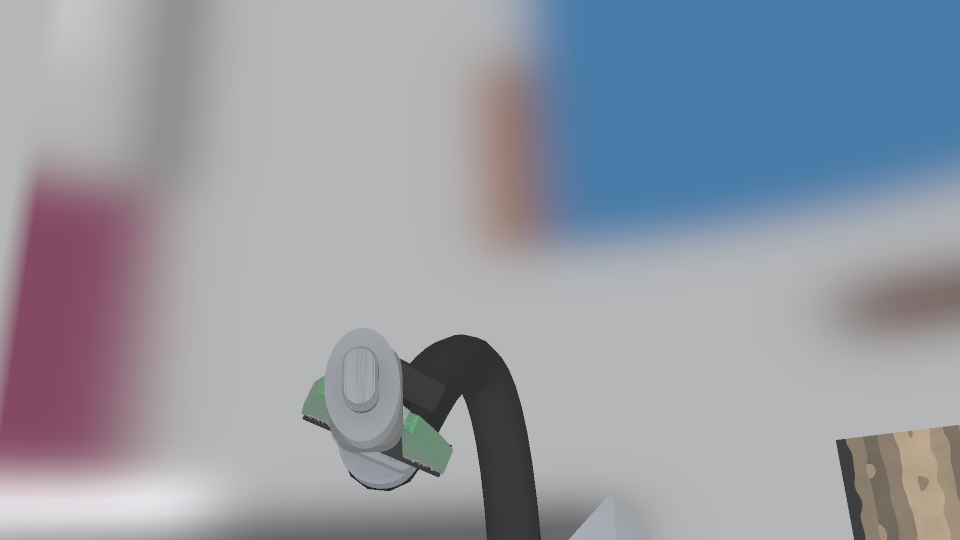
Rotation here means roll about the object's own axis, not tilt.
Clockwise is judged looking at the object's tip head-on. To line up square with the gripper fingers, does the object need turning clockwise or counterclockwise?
Clockwise
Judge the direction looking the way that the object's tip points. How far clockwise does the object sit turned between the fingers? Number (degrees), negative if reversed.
25
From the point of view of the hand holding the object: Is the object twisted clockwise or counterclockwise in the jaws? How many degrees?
Clockwise, 25 deg
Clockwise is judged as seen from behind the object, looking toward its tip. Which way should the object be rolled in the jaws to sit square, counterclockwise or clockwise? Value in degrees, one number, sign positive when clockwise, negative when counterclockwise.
-25
